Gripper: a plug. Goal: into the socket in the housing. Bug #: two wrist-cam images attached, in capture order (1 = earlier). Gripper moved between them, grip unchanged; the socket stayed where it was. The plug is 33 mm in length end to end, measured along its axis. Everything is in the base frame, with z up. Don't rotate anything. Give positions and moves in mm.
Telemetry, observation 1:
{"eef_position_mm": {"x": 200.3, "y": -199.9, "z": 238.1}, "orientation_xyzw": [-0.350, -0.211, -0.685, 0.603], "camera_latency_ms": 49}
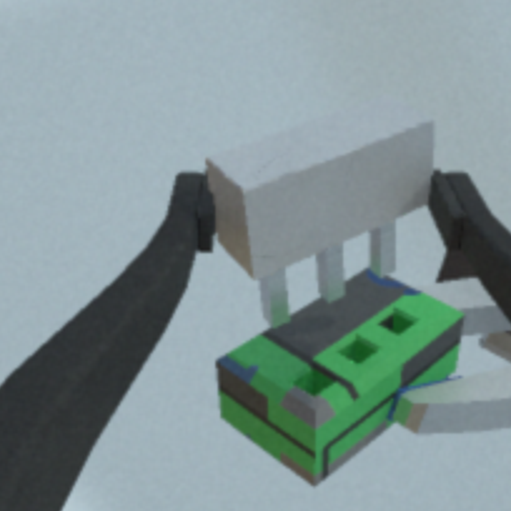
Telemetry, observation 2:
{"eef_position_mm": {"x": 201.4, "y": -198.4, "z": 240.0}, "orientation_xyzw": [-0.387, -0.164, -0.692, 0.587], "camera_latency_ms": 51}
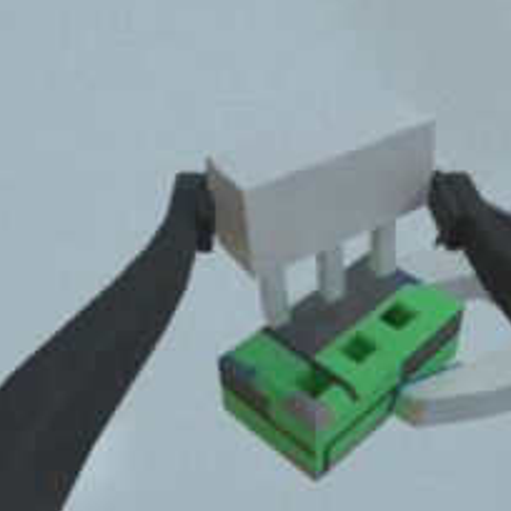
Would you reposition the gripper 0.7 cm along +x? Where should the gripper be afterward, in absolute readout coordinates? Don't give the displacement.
{"x": 208.4, "y": -198.4, "z": 240.0}

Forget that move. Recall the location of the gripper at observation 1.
{"x": 200.3, "y": -199.9, "z": 238.1}

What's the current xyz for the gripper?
{"x": 201.4, "y": -198.4, "z": 240.0}
